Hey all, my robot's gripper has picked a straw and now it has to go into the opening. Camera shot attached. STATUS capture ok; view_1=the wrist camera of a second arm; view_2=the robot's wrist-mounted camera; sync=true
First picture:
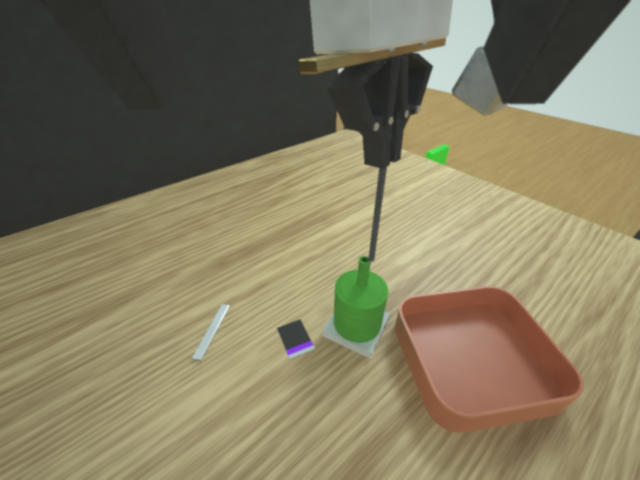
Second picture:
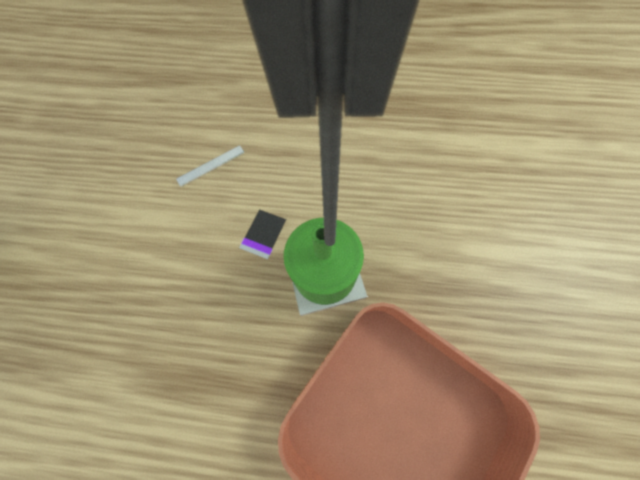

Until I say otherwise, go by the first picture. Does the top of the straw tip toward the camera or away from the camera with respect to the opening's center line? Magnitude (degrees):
0°

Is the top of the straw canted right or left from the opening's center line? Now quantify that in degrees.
1° left

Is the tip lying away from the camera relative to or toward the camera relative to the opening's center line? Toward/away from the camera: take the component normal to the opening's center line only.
Away

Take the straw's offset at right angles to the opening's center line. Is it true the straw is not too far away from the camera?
No

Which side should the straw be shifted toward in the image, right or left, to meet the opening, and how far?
Left, 6 mm

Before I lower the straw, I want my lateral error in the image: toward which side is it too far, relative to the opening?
The right.
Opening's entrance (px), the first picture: (365,259)
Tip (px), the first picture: (371,259)
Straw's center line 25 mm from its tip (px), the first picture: (374,237)
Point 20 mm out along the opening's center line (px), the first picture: (367,242)
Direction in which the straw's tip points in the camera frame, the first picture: [0.01, 0.78, 0.62]
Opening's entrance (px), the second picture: (322,233)
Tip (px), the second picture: (330,240)
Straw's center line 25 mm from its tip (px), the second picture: (330,221)
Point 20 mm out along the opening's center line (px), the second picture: (320,218)
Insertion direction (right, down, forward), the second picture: [0.03, 0.33, 0.94]
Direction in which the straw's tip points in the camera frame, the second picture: [0.03, 0.34, 0.94]
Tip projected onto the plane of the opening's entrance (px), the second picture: (330,241)
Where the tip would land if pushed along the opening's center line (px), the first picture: (371,259)
